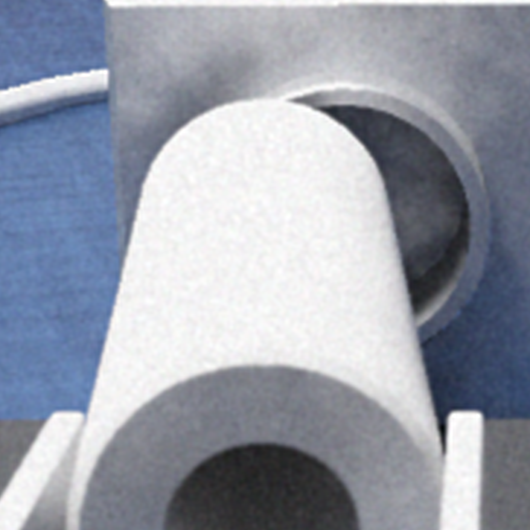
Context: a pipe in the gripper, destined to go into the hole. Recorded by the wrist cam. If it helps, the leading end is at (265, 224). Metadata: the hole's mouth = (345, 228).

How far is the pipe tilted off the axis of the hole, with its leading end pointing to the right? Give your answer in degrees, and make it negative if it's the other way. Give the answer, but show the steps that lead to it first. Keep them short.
Leading end at (265, 224)
50 mm back along its center line: (264, 366)
If it were straight, that would be at (233, 366)
The difference has a component of 30.7 px to the right
At about 11.64 px/mm, that's 30.7 / 11.64 = 2.6 mm
Its back end leans asin(2.6 / 50) = 3° that way, so its leading end points to the left
Answer: -3
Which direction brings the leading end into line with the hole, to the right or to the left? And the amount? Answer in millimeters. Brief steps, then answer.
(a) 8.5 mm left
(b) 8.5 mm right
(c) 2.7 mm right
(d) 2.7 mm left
Leading end at (265, 224), hole at (345, 228)
Gap along the axis ≈ 4.3 mm
Pushed straight in, it lands at (268, 214)
Its miss has a component of 77.3 px to the left
Scale that way ≈ 9.1 px/mm
Offset = 77.3 / 9.1 = 8.5 mm
Answer: b
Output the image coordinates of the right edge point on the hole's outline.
(470, 227)
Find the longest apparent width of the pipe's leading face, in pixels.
251 px
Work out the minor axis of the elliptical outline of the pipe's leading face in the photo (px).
240 px
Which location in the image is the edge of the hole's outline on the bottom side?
(348, 348)
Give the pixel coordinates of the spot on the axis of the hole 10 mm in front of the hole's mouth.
(343, 252)
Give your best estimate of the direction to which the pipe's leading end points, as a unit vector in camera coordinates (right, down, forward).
[-0.10, -0.33, 0.94]
